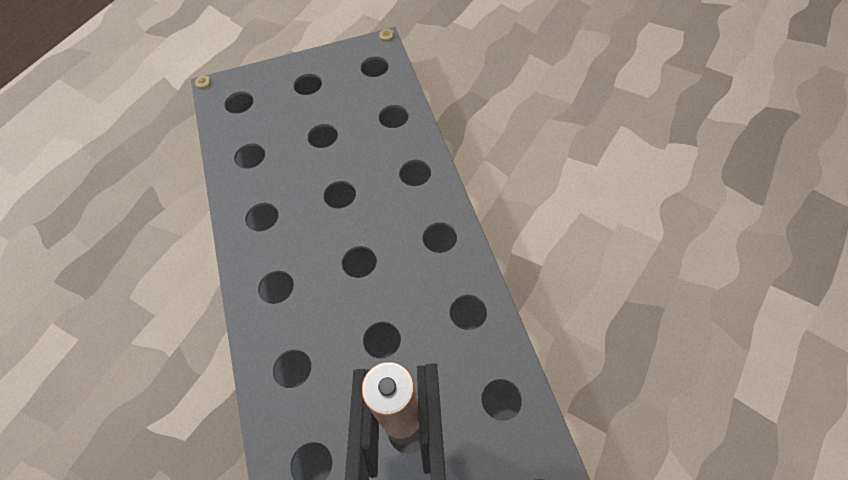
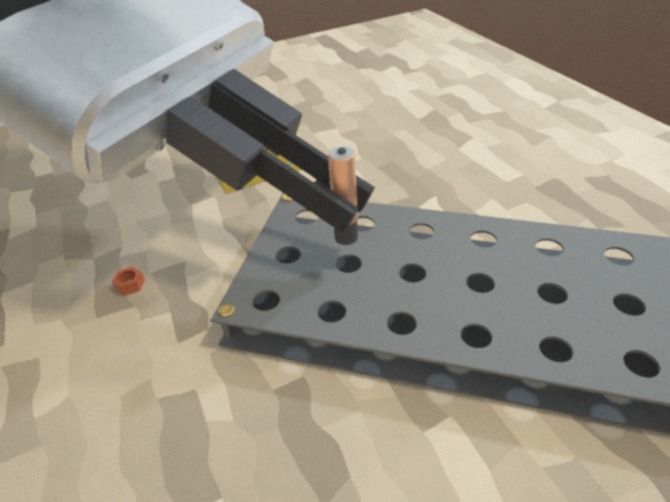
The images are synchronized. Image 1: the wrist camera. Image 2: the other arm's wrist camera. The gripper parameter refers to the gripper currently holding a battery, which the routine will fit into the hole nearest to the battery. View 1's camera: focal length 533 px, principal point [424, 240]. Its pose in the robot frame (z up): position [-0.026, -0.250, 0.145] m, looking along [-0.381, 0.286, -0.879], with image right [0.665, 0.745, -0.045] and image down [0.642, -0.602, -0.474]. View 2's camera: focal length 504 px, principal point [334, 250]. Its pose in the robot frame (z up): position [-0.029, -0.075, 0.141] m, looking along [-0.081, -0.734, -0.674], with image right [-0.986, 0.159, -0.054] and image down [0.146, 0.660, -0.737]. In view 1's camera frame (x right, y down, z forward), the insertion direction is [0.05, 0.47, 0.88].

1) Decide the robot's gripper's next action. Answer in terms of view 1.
It's lined up and straight, so slide it straight in.

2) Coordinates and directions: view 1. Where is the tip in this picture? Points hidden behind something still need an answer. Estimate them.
[404, 424]

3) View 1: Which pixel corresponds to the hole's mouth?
[408, 431]

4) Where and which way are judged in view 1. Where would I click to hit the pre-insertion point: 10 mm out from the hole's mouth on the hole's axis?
[405, 425]

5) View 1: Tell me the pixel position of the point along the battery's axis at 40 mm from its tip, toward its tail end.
[389, 391]

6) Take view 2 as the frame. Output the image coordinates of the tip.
[346, 238]

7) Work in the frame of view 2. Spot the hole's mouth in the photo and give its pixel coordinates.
[348, 263]

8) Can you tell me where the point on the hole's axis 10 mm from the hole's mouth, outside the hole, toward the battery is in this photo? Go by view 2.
[347, 247]

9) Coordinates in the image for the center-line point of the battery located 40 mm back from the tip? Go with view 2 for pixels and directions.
[342, 161]

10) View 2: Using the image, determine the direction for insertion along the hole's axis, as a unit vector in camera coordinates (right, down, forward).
[0.05, 0.74, 0.67]

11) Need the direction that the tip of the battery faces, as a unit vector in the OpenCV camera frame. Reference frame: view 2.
[0.05, 0.74, 0.67]

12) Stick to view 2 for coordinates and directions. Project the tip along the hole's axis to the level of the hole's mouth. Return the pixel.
[347, 263]

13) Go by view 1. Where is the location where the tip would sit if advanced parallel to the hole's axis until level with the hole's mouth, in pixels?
[408, 433]
